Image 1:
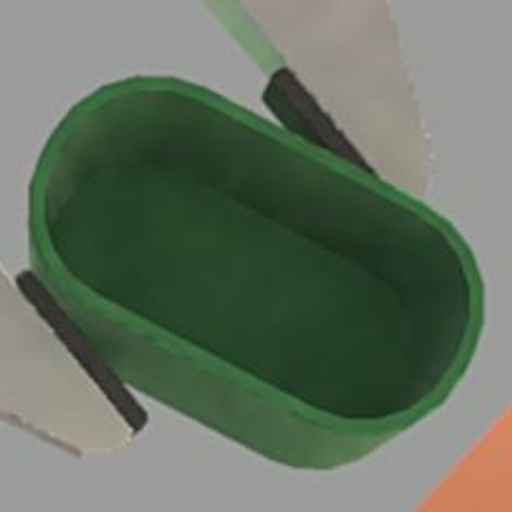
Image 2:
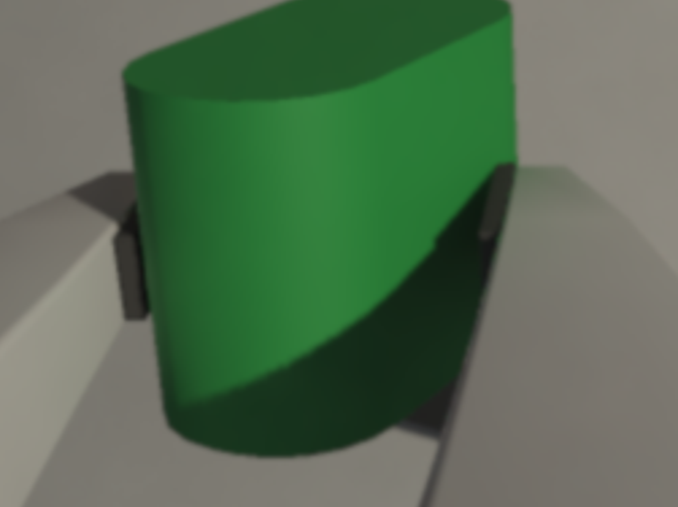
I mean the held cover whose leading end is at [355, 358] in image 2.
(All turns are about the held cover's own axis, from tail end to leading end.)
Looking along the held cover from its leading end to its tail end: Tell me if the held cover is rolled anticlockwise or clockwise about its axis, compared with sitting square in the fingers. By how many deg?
anticlockwise, 23.1 degrees
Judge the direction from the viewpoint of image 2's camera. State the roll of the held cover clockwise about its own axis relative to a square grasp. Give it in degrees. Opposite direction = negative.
23.1
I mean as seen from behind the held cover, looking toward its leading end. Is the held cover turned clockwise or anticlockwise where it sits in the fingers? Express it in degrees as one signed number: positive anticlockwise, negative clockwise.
-23.1
